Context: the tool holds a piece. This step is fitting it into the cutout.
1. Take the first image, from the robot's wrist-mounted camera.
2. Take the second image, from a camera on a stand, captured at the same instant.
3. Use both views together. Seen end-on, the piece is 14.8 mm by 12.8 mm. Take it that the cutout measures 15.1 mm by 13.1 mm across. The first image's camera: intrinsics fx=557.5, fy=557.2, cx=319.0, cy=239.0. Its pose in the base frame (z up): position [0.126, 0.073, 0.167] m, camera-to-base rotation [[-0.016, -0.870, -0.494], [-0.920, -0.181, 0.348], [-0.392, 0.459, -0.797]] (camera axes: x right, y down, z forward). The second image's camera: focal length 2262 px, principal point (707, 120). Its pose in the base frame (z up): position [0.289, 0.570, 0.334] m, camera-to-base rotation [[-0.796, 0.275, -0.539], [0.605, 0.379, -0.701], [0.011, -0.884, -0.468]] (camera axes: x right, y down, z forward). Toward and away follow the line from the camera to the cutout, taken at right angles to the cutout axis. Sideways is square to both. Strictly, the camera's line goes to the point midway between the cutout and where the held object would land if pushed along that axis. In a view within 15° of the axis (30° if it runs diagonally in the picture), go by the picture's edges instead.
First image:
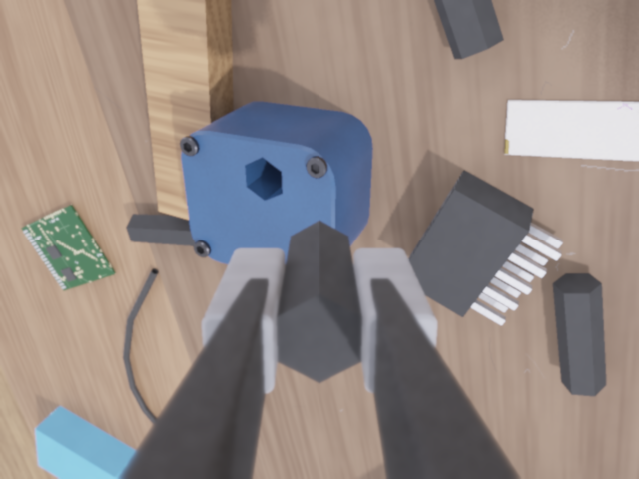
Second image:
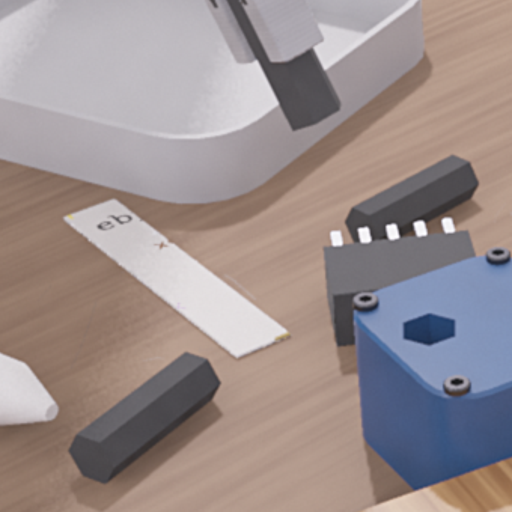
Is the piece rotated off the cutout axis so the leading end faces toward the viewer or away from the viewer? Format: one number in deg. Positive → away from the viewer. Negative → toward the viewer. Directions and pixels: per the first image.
+25.2
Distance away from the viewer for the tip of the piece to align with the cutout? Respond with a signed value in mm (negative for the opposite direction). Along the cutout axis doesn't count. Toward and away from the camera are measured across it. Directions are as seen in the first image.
+31
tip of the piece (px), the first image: (319, 252)
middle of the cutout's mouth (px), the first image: (263, 179)
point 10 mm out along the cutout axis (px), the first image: (247, 191)
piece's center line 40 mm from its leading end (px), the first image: (319, 334)
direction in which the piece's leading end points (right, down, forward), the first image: [0.00, -0.29, 0.96]
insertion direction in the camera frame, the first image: [0.39, -0.46, 0.80]
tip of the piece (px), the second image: (317, 117)
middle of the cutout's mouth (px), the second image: (429, 329)
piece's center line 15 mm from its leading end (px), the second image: (290, 64)
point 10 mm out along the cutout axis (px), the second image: (427, 295)
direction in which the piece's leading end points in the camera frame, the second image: [0.40, 0.88, 0.27]
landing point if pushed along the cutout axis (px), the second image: (329, 271)
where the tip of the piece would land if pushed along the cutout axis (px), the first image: (381, 176)
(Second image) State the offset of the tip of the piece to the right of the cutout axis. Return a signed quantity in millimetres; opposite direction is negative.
-24
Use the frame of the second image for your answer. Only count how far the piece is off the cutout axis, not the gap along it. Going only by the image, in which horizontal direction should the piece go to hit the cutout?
Rightward
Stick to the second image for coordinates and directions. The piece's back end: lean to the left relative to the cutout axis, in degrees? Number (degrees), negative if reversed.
+21.8
